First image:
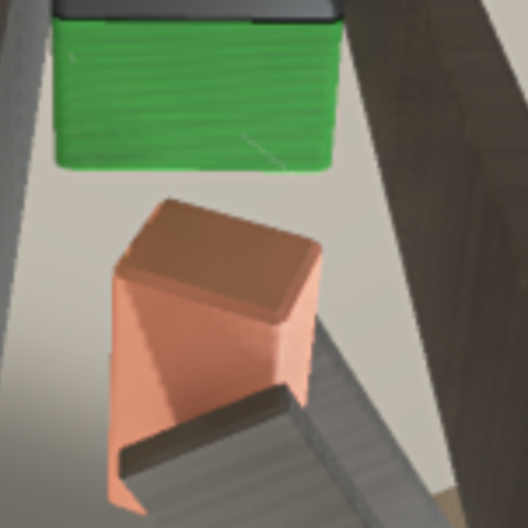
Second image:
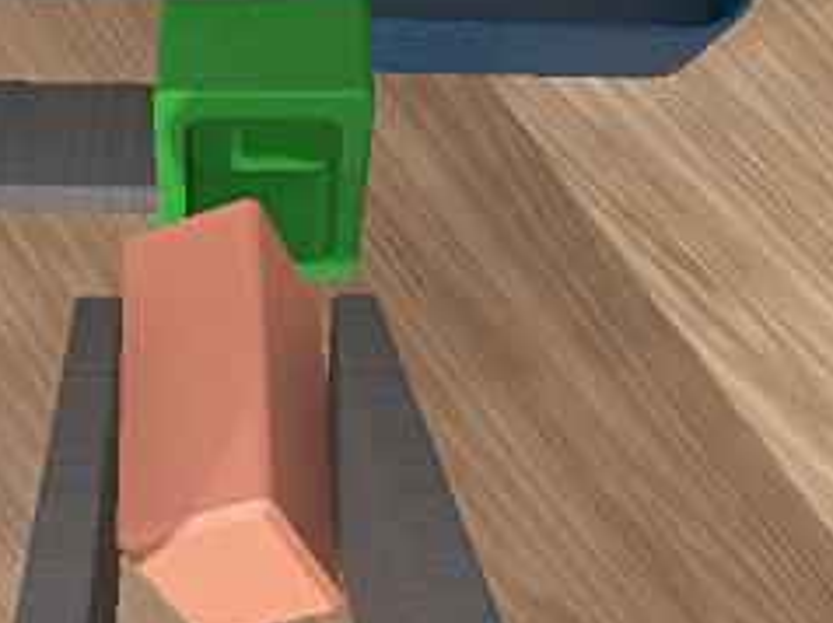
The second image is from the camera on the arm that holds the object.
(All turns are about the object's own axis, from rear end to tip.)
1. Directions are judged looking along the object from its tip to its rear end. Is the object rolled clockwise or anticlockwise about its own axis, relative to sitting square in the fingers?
clockwise

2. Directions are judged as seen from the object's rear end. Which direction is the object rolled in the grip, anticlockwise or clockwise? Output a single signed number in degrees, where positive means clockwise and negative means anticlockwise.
-24.5
